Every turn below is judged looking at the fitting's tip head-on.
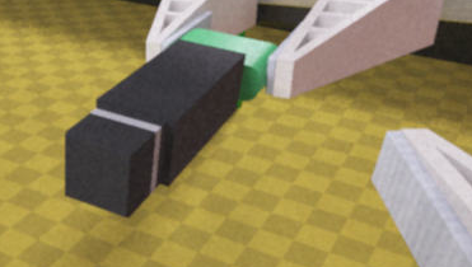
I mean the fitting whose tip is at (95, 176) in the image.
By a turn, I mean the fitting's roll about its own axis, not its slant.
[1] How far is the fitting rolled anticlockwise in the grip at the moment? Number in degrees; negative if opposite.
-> -5
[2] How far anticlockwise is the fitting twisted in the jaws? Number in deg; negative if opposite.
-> -5
